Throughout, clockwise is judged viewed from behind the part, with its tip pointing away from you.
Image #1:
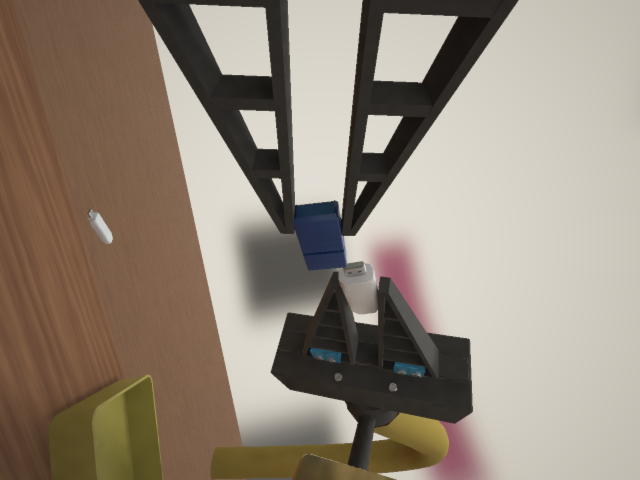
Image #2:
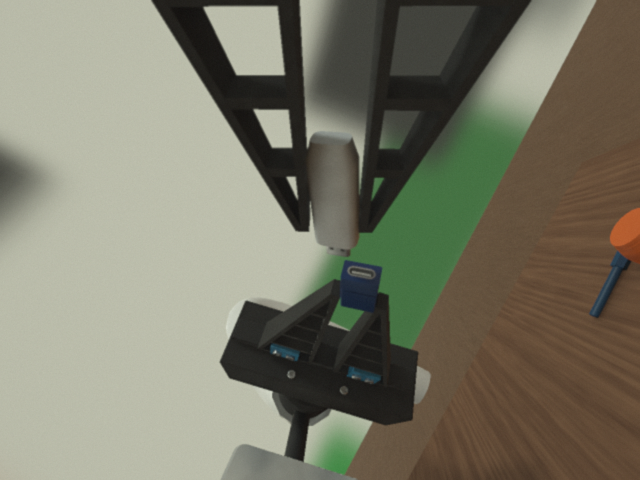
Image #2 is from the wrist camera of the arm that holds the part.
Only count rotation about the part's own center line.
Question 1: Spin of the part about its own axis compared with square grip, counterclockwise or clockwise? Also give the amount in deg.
14 degrees clockwise
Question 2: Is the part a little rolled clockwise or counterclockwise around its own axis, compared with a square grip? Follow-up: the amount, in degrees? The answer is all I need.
14 degrees clockwise
